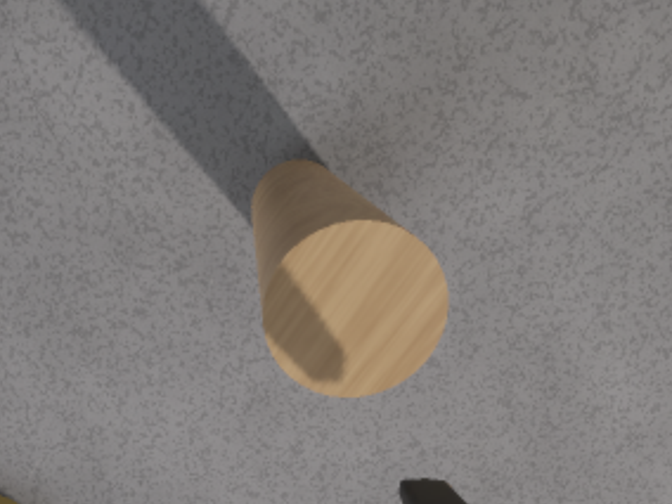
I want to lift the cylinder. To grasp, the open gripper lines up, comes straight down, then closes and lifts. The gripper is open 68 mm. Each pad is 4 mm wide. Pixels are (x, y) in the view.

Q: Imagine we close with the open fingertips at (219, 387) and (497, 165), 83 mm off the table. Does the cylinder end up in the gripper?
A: Yes
